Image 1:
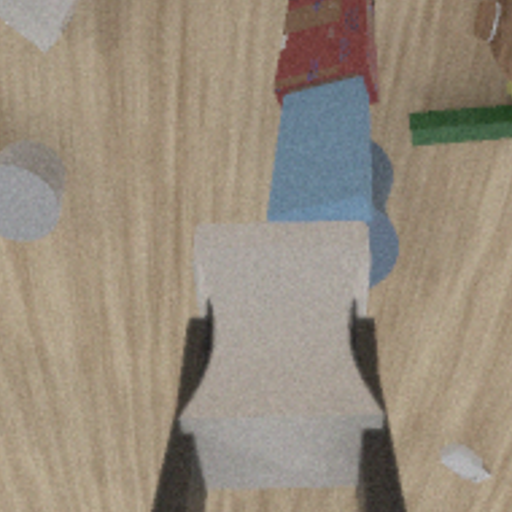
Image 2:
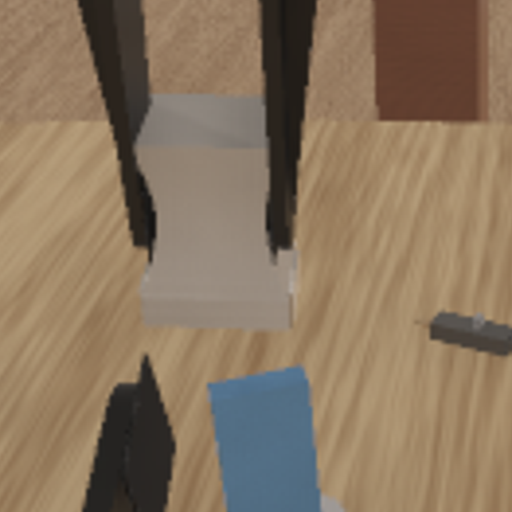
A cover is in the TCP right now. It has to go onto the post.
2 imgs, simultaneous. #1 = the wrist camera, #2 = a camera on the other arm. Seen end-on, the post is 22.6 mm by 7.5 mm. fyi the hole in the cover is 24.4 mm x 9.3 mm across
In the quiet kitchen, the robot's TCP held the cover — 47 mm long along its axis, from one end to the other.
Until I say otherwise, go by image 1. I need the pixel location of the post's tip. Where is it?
(319, 218)
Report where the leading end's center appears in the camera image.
(281, 254)
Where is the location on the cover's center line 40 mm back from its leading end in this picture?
(283, 421)
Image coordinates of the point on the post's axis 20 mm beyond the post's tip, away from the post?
(316, 278)
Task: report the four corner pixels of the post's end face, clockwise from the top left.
(266, 217), (364, 194), (373, 221), (277, 242)
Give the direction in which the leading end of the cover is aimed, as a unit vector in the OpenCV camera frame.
[-0.03, -0.79, 0.62]
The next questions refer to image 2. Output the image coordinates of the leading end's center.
(221, 304)
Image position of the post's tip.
(258, 382)
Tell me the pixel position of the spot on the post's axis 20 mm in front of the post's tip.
(249, 308)
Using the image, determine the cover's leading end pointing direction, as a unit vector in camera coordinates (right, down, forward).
[-0.07, 0.75, 0.66]
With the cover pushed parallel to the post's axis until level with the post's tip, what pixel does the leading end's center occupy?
(230, 372)
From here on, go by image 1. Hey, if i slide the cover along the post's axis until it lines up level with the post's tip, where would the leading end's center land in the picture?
(287, 201)
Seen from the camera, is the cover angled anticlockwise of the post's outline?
No
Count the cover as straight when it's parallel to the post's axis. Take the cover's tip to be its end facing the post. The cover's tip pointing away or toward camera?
toward
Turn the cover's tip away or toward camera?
away
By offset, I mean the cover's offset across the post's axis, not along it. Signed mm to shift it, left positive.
-7.4 mm
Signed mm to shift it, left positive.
-7.4 mm
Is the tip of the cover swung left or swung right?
It's swung left.
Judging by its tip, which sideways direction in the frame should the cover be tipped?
Right
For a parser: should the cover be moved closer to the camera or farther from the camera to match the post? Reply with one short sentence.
It should be moved farther from the camera.
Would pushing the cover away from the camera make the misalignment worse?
No
